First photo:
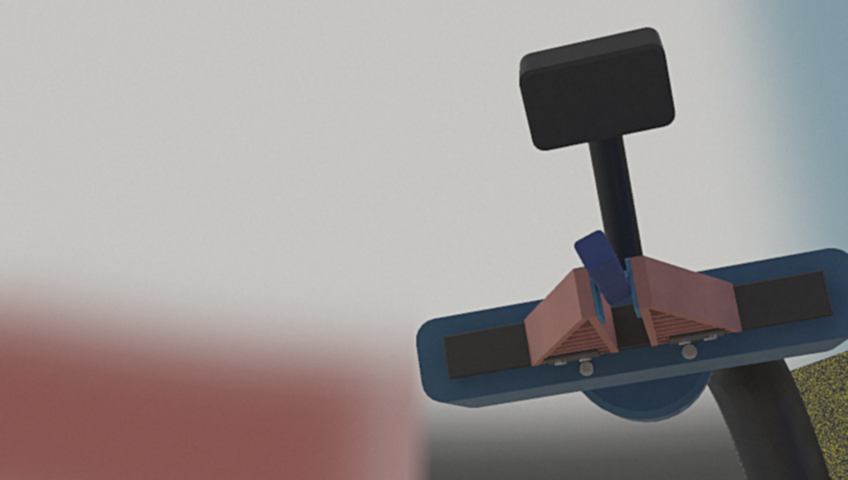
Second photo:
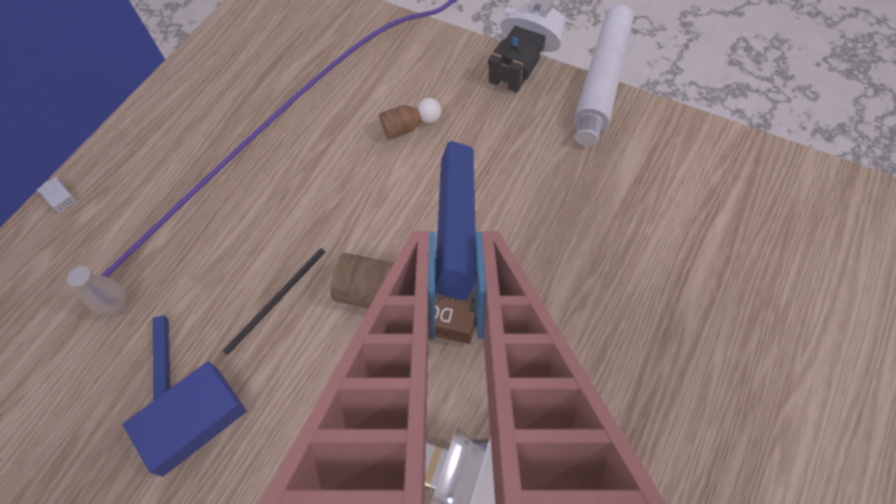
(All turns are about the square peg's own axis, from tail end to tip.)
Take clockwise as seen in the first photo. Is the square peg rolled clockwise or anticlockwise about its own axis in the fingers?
anticlockwise
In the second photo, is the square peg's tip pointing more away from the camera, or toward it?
away
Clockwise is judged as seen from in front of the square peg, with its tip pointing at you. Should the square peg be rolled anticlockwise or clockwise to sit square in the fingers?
clockwise
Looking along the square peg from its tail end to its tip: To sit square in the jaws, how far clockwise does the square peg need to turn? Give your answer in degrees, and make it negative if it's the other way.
-18
